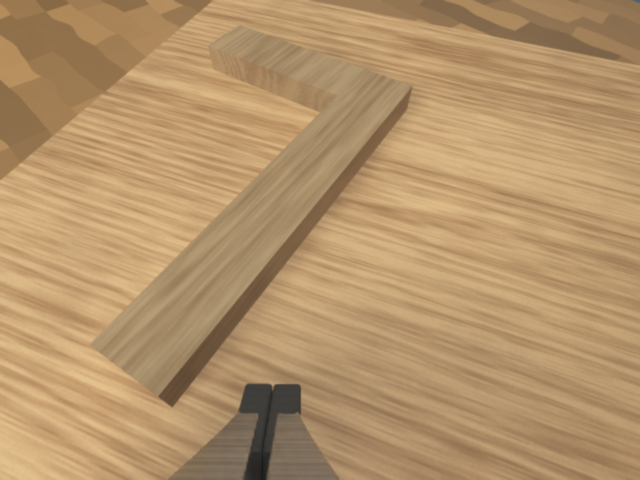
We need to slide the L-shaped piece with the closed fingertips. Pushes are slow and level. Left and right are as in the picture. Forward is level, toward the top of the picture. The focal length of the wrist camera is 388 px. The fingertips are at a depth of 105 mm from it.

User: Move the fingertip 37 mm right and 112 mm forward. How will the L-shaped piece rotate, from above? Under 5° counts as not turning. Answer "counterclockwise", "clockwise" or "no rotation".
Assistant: no rotation
